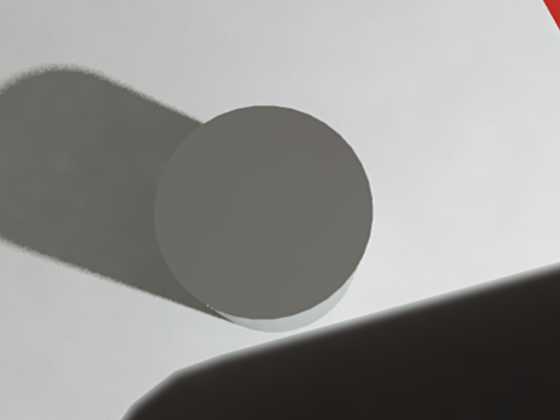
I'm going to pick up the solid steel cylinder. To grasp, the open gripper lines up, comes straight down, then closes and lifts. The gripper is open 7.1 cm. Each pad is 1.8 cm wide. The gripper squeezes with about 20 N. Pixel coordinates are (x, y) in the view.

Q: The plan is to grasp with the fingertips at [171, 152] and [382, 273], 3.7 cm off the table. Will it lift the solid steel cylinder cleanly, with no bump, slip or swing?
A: Yes
